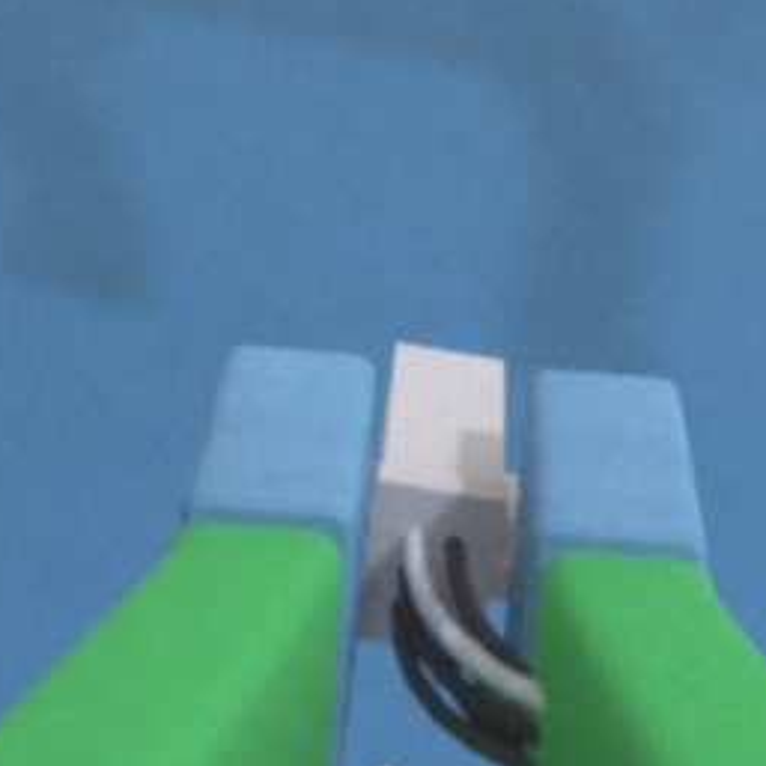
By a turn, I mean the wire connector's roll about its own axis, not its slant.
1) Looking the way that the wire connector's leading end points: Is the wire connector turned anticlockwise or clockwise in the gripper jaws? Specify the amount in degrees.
Clockwise, 6°
